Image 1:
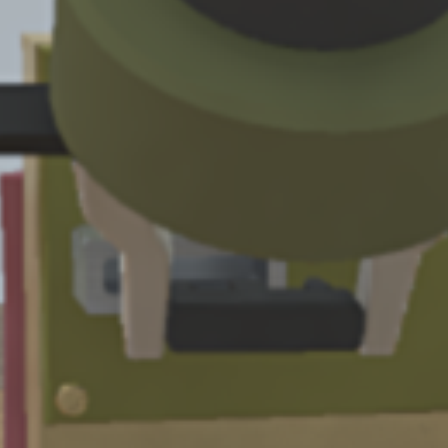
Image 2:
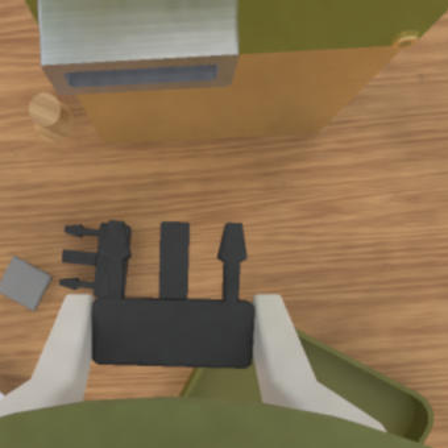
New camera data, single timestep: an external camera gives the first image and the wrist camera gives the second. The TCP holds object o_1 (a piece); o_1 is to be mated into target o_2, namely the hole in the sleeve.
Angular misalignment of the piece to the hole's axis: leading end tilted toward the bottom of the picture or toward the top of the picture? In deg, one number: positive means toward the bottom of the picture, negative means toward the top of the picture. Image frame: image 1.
-2

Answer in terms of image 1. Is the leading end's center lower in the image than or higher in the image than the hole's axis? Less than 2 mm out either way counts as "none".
none

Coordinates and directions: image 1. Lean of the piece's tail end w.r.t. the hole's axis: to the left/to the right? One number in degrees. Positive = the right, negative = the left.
-3

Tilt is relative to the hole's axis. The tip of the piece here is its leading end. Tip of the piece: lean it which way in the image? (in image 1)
Left

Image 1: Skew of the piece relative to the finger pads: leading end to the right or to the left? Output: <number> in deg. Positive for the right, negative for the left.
1

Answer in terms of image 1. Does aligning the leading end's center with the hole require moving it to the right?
no

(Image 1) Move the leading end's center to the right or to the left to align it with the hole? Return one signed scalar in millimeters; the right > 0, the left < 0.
-6.3
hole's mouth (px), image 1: (186, 274)
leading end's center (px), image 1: (245, 294)
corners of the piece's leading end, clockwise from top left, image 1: (169, 278), (321, 277), (320, 310), (169, 312)
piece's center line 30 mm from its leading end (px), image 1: (265, 326)
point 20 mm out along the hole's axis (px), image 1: (202, 290)
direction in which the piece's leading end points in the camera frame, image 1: [-0.13, -0.28, 0.95]
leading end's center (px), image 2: (175, 222)
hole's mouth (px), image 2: (141, 76)
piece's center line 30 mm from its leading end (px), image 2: (171, 355)
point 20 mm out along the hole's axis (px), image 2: (145, 170)
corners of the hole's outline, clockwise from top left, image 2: (62, 72), (219, 64), (216, 79), (70, 87)
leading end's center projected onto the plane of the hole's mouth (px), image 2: (170, 73)
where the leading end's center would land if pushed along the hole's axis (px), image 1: (217, 269)
